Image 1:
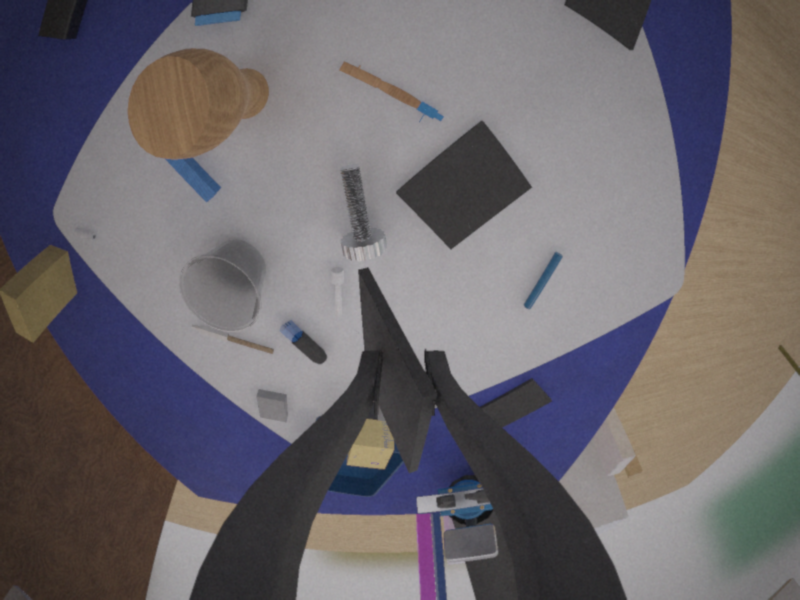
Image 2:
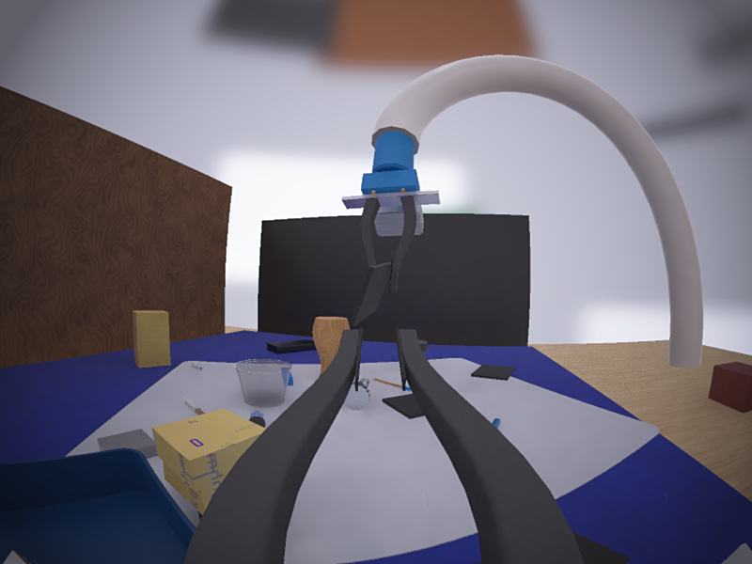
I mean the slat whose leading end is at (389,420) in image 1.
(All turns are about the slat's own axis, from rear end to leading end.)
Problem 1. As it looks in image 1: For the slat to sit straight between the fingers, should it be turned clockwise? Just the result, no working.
Yes
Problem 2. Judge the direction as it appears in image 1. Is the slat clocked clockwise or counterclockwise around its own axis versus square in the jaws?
Counterclockwise
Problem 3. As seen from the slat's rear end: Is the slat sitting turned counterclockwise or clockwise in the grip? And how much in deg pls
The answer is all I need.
22° counterclockwise
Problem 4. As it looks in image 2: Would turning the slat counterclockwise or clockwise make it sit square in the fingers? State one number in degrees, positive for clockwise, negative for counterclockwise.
-22
